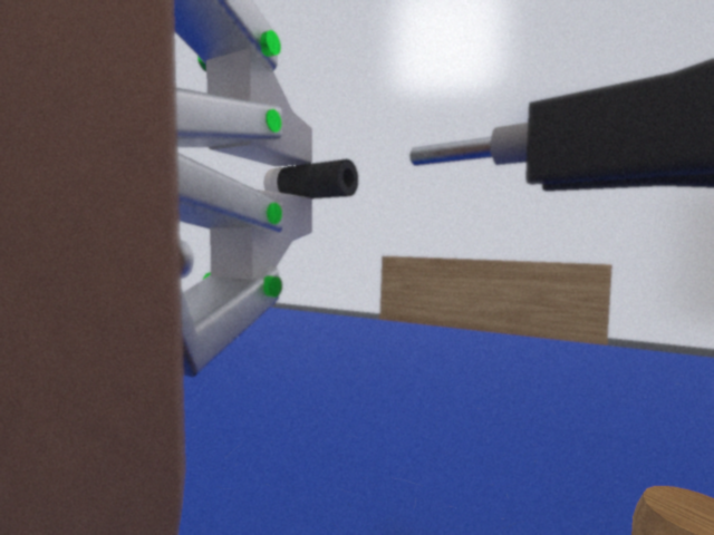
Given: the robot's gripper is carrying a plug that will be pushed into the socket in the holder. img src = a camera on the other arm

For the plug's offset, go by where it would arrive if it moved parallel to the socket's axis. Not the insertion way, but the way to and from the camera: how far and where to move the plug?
2 mm closer to the camera
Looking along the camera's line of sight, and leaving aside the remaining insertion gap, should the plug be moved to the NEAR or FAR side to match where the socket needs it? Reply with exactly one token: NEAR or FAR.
NEAR
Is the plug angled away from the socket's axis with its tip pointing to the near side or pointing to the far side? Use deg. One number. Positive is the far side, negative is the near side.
+2
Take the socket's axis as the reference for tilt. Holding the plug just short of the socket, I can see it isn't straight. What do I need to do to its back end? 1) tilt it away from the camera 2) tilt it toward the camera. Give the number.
1
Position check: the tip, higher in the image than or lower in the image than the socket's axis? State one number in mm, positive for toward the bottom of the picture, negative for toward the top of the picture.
-3
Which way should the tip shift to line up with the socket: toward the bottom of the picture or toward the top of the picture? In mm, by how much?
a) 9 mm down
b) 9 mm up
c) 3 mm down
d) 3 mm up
c
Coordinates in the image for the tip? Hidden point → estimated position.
(412, 156)
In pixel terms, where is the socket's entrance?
(348, 177)
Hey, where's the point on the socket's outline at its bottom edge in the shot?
(349, 187)
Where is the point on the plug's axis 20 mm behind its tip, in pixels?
(507, 145)
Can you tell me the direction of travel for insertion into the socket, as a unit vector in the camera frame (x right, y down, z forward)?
[-0.83, -0.05, 0.56]
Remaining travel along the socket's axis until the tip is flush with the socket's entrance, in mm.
16 mm
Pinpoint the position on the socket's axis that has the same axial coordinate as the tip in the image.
(408, 171)
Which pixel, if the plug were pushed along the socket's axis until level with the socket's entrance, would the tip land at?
(352, 164)
